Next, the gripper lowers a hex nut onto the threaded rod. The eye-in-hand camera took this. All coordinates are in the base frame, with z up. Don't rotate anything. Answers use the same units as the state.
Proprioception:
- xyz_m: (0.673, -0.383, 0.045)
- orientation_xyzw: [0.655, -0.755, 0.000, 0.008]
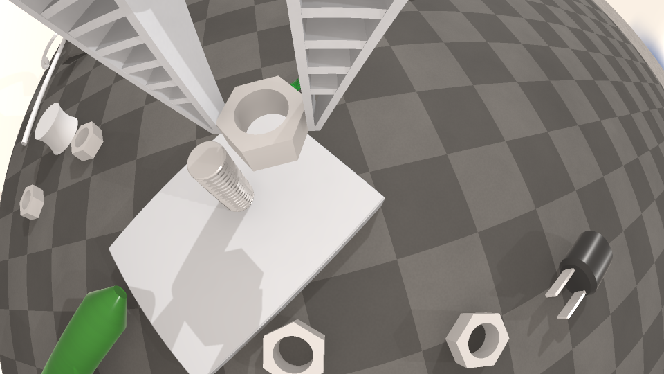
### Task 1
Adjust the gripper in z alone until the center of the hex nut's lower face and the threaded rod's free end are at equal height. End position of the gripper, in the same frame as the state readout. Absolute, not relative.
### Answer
(0.673, -0.383, 0.045)
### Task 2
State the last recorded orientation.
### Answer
[0.655, -0.755, 0.000, 0.008]
